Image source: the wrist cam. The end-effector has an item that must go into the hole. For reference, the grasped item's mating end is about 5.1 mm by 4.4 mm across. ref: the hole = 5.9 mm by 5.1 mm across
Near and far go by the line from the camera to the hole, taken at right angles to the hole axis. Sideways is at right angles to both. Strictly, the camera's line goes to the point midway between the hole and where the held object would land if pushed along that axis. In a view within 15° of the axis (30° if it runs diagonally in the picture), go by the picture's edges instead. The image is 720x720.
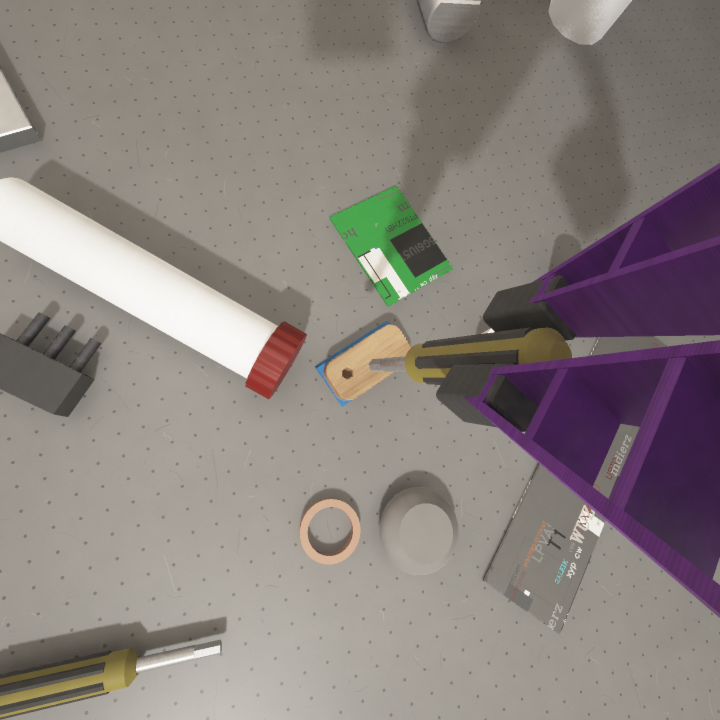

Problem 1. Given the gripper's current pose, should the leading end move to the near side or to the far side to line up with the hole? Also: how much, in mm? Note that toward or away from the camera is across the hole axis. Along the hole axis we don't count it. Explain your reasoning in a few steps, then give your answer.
Leading end at (374, 365), hole at (347, 373)
Gap along the axis ≈ 44.4 mm
Pushed straight in, it lands at (345, 376)
Its miss has a component of 2.8 px to the near side
Scale that way ≈ 1.97 px/mm
Offset = 2.8 / 1.97 = 1.4 mm
So: 1.4 mm to the far side
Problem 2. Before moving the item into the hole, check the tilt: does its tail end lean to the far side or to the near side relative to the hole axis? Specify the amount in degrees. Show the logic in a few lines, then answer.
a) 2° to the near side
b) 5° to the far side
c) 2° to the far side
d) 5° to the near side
Leading end at (374, 365)
50 mm back along its center line: (454, 361)
If it were straight, that would be at (431, 343)
The difference has a component of 15.6 px to the far side
At about 3.29 px/mm, that's 15.6 / 3.29 = 4.7 mm
Its tail end leans asin(4.7 / 50) = 5° that way, so its leading end points to the near side
So: b
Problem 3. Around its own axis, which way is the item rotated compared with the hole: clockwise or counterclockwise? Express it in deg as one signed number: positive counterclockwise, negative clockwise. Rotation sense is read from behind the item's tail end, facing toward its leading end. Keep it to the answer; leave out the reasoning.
+21
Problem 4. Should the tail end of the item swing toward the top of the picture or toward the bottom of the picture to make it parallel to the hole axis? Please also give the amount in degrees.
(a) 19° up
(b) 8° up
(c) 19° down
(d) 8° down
b
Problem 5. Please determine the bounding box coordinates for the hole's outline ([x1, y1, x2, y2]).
[342, 367, 352, 378]
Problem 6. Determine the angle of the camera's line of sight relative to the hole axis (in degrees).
16
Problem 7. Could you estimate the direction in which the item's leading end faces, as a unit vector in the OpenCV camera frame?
[-0.41, 0.03, 0.91]
